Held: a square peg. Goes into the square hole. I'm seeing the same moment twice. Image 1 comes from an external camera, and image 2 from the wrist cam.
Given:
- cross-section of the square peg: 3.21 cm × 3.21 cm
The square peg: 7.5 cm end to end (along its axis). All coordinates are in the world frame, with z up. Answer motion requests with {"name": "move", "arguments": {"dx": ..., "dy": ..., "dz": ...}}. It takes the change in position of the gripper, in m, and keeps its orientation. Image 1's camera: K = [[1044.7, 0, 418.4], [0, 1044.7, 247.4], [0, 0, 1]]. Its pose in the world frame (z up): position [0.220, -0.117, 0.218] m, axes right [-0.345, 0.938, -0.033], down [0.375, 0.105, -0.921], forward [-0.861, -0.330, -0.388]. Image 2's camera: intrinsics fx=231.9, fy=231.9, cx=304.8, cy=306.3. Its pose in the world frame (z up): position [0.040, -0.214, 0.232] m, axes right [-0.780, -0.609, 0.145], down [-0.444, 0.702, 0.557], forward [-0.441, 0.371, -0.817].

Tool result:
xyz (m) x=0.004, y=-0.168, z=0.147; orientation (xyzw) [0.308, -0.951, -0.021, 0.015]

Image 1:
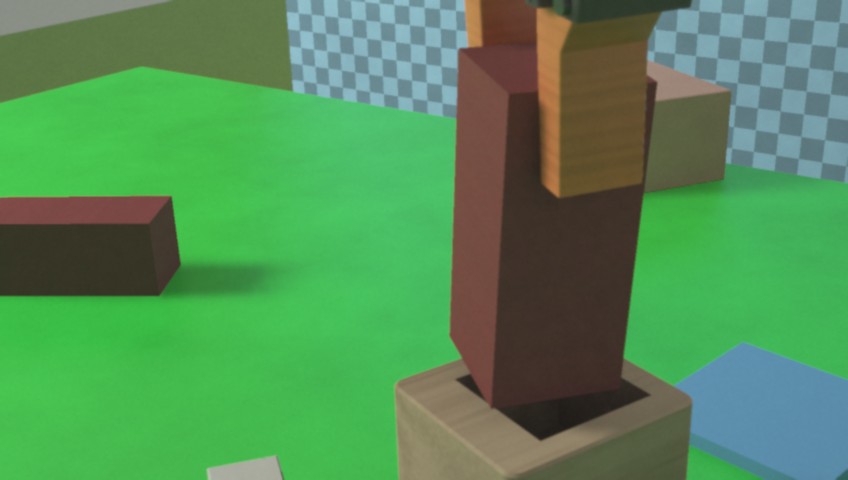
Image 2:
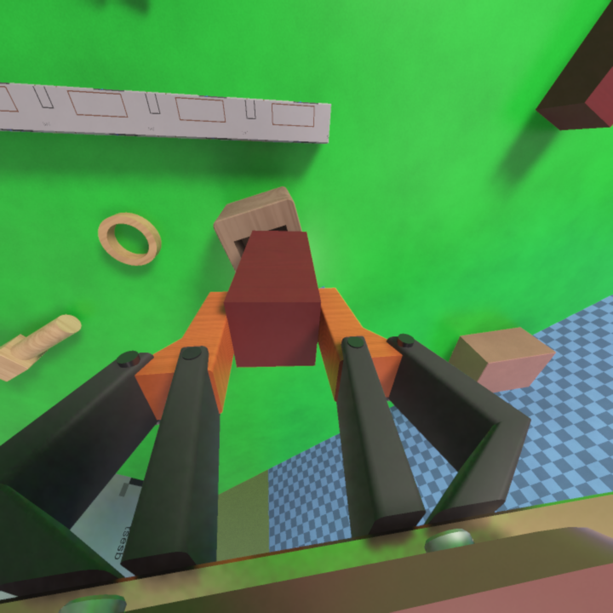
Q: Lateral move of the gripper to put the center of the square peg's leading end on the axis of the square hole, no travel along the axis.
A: {"name": "move", "arguments": {"dx": 0.004, "dy": 0.006, "dz": 0.000}}
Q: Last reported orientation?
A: [0.308, -0.951, -0.021, 0.015]
